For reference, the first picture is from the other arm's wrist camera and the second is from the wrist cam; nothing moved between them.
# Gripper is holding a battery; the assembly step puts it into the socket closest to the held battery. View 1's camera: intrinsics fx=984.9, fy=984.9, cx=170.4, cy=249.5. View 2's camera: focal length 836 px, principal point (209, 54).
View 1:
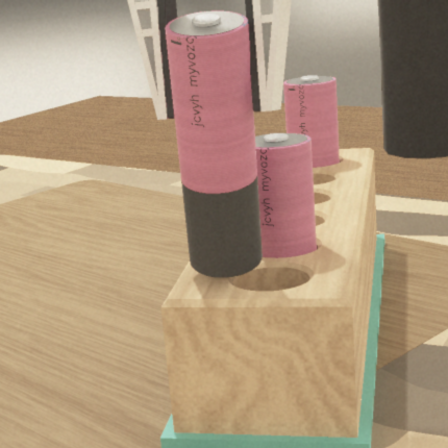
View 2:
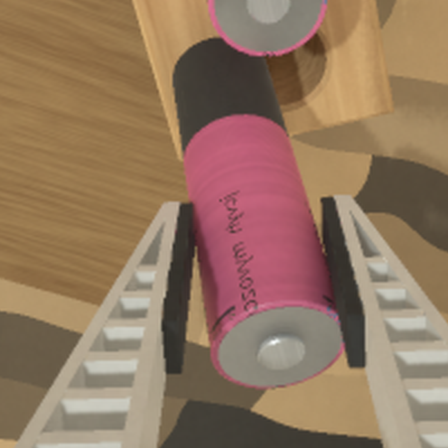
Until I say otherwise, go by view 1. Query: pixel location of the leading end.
(226, 259)
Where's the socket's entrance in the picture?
(270, 275)
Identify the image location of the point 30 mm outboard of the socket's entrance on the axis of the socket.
(264, 173)
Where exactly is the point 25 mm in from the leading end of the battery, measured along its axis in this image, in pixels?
(219, 181)
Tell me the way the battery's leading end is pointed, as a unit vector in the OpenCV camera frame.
[0.10, 0.86, 0.50]
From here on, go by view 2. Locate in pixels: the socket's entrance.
(278, 64)
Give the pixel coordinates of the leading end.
(219, 75)
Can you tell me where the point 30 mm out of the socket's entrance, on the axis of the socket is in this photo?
(295, 128)
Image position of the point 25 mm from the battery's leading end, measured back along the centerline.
(236, 150)
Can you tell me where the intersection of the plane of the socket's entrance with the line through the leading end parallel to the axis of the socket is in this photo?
(219, 67)
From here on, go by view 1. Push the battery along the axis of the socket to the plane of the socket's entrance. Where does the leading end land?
(227, 273)
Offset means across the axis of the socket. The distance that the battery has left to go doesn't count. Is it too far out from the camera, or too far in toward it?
Too far out from the camera, 5 mm.
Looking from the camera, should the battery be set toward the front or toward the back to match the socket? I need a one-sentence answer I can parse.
It should be set toward the front.
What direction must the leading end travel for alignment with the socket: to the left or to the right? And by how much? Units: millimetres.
12 mm right
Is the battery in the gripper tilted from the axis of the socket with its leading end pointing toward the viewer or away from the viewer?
away
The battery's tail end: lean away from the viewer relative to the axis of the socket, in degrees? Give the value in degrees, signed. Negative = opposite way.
-12
